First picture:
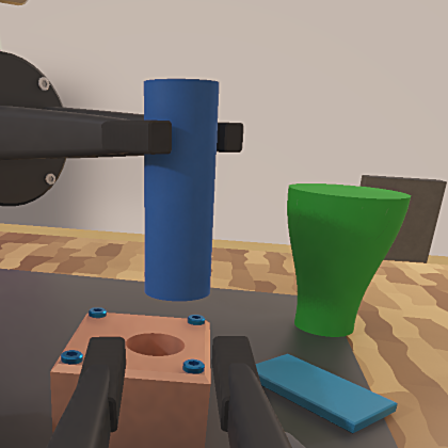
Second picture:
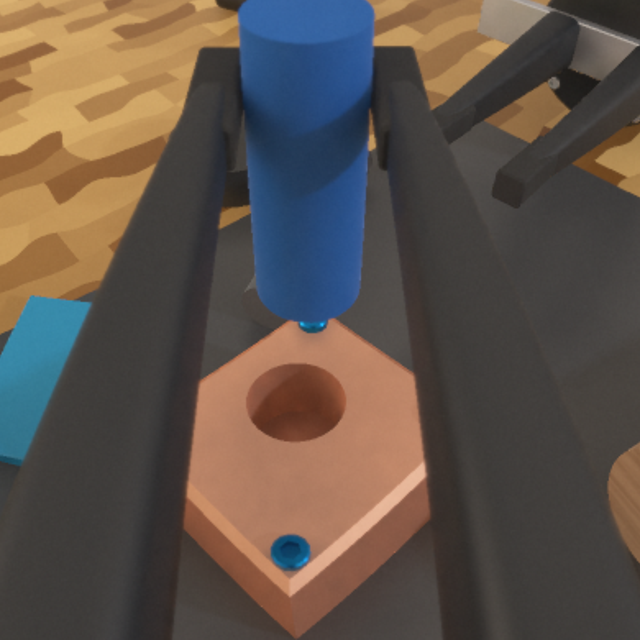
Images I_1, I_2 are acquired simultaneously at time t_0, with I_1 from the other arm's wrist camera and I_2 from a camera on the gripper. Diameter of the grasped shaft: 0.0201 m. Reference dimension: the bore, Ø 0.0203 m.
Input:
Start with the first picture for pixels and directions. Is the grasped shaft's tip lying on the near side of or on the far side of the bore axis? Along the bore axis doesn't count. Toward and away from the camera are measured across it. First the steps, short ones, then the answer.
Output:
The first picture: leading end at (177, 291), bore at (155, 344)
The second picture: leading end at (308, 283), bore at (296, 401)
Let g be the gap along the axis, d the offset away from the first picture's camera, and s the offset to the right in the first picture
s ≈ 6.2 mm
In the first picture it looks 16.4 mm out along the axis: 0.92 g + 0.39 d - 0.01 s = 16.4
In the second picture it looks 22.9 mm out along the axis: 0.58 g - 0.56 d + 0.6 s = 22.9
Solving: g = 22.5 mm, d = -10.9 mm
Answer: near side
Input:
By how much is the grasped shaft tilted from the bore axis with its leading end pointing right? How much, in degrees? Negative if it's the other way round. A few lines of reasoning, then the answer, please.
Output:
Leading end at (177, 291)
50 mm back along its center line: (180, 113)
If it were straight, that would be at (188, 113)
The difference has a component of 7.6 px left
At about 3.69 px/mm, that's 7.6 / 3.69 = 2.1 mm
Its upper end leans asin(2.1 / 50) = 2° that way, so its leading end points right
Answer: +2
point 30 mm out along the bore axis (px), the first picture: (159, 257)
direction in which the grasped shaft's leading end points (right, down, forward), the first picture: [-0.01, 0.93, 0.38]
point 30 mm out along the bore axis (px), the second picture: (289, 303)
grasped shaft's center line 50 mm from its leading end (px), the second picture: (306, 57)
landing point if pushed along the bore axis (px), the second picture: (310, 355)
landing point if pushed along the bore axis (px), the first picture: (173, 358)
